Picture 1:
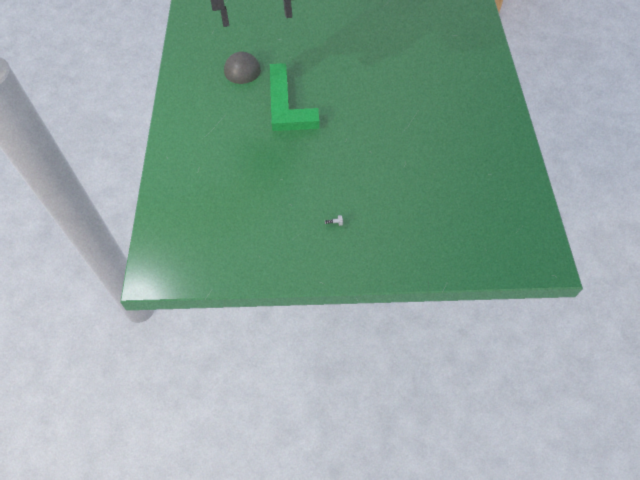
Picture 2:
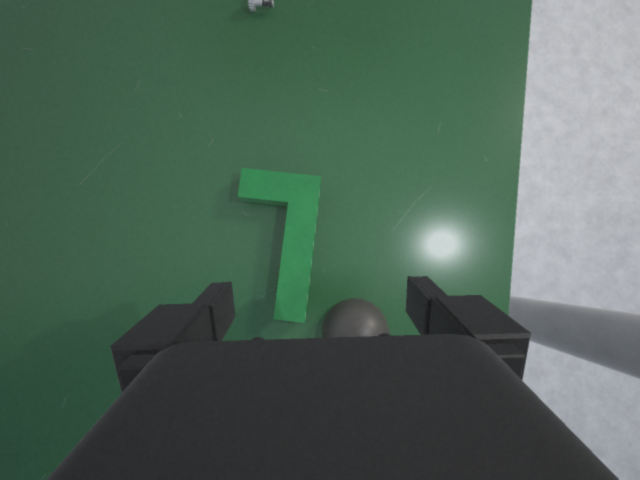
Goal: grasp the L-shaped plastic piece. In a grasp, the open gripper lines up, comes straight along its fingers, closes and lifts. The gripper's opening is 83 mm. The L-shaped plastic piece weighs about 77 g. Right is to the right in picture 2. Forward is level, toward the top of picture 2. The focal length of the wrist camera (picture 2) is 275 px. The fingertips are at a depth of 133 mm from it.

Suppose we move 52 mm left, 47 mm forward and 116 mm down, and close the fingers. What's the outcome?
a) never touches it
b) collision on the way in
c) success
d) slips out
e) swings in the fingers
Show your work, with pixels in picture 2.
Open fingertips: [218, 232] and [308, 230]
Their height above the table: 13 mm
Way in: a finger hits the L-shaped plastic piece at [309, 241].
Answer: b

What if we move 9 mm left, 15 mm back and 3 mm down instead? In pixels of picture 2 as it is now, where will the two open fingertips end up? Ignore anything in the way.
[217, 329] and [387, 324]

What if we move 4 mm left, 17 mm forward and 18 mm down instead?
[237, 264] and [386, 259]
